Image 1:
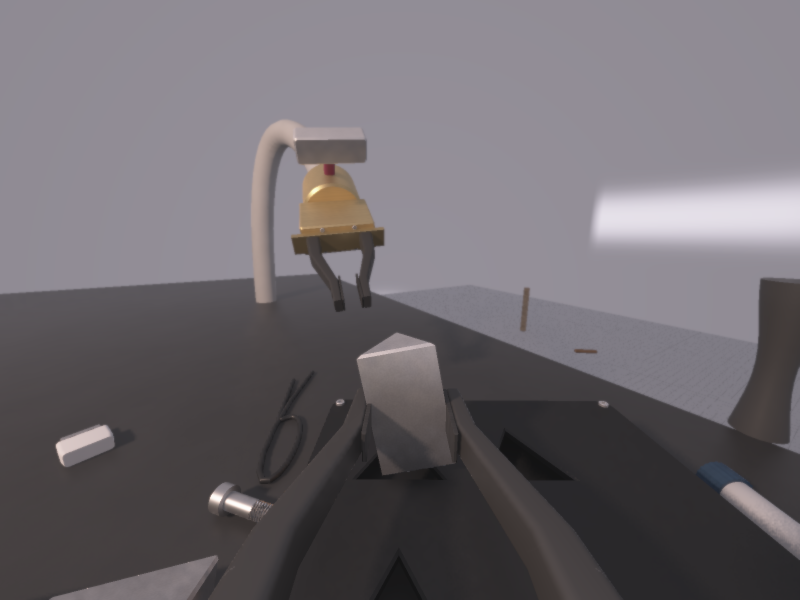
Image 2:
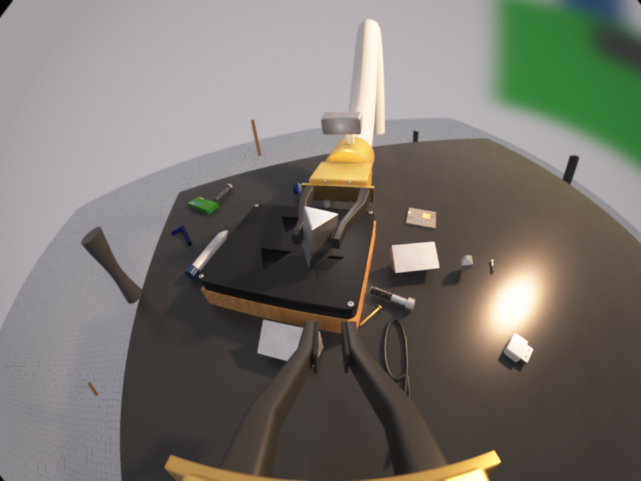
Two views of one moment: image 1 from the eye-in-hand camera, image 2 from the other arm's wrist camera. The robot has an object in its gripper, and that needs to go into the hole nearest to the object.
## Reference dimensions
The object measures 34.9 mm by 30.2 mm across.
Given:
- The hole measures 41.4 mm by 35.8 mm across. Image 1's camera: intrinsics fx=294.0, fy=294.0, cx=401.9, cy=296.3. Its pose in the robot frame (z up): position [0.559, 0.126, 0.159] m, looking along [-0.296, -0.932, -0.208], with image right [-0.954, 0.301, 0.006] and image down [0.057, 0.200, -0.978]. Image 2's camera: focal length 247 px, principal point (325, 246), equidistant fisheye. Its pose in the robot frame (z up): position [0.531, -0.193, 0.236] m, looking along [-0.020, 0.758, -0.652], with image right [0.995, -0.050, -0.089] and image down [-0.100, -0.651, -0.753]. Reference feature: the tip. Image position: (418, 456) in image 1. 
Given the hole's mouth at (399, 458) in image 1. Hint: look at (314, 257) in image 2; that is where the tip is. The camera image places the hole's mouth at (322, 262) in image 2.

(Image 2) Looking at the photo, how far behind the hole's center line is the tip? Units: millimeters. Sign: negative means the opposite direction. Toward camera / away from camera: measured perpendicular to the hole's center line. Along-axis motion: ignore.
6.1
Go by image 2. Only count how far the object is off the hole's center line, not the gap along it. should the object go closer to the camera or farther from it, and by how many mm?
closer to the camera, 6.1 mm
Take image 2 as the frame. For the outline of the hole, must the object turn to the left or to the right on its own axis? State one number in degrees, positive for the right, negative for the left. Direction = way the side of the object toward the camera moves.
0.0
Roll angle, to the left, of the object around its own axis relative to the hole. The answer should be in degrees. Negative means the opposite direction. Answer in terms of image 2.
0.0
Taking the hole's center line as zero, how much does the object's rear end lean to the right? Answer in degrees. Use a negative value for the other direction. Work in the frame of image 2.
9.1
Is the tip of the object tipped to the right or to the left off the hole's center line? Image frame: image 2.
Left
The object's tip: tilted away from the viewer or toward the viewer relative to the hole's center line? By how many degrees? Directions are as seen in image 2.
7.3° away
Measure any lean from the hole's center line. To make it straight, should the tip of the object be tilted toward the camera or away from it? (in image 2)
The tip should be tilted 7.3° toward the camera.
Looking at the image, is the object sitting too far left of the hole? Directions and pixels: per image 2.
Yes
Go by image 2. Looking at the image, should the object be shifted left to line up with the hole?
No
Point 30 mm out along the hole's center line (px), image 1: (400, 406)
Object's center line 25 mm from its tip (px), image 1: (409, 410)
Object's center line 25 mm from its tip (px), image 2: (315, 241)
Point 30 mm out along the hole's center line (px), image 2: (319, 241)
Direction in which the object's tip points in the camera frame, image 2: [-0.08, 0.68, 0.73]
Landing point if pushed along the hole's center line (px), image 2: (315, 259)
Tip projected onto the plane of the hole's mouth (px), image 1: (418, 463)
